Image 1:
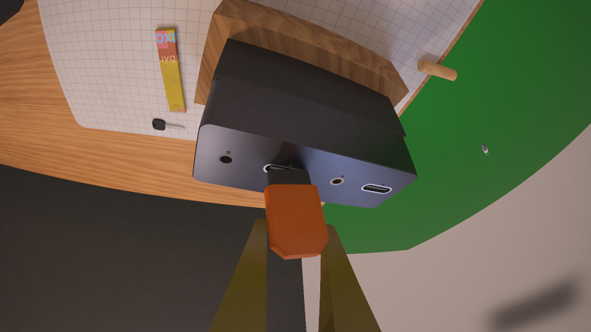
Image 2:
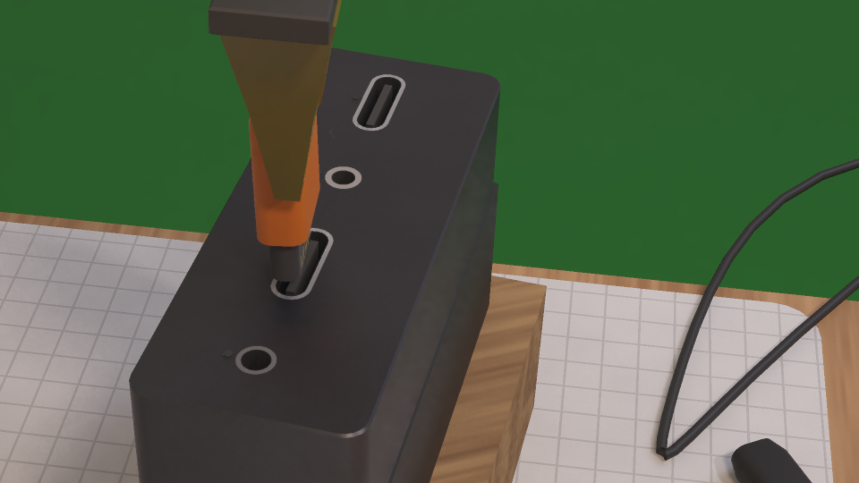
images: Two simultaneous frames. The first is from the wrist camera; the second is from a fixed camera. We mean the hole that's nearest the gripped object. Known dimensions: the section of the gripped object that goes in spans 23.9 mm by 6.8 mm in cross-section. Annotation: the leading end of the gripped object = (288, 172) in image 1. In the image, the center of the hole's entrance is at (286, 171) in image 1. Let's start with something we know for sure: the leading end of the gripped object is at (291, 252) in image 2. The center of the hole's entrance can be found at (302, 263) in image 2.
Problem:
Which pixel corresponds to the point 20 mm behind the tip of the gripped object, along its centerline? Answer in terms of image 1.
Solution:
(293, 205)
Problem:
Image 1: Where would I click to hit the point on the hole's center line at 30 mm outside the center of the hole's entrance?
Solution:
(288, 221)
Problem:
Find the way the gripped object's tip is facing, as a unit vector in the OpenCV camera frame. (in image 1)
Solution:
[-0.15, -0.80, 0.58]
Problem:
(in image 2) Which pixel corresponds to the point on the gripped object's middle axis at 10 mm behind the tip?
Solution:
(289, 216)
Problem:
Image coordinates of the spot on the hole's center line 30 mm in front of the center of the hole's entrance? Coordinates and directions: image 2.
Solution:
(301, 159)
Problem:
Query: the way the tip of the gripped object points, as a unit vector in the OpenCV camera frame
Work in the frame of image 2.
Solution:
[0.00, 0.83, 0.56]
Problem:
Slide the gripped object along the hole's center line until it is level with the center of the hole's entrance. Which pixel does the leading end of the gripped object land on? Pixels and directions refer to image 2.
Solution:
(291, 260)
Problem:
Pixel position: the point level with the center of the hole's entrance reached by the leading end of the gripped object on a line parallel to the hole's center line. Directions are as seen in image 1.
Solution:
(287, 169)
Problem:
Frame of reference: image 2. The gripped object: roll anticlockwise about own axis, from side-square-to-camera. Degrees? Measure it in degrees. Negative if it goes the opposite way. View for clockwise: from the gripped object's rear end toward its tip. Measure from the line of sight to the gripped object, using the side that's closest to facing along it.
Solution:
-10.1
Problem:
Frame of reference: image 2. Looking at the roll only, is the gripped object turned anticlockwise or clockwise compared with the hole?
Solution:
anticlockwise
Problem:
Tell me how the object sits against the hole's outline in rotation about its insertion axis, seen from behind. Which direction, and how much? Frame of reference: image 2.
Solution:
Counterclockwise, 9.4 degrees
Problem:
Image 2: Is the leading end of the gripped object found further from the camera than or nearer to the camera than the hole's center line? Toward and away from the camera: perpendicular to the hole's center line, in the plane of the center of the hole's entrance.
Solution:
further
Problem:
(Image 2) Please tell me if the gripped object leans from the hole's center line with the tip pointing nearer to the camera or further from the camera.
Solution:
nearer
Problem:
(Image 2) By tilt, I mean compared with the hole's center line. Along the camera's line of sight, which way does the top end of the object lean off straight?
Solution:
Away from the camera
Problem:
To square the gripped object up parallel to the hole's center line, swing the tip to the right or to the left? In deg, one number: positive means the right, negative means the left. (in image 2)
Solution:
-2.0
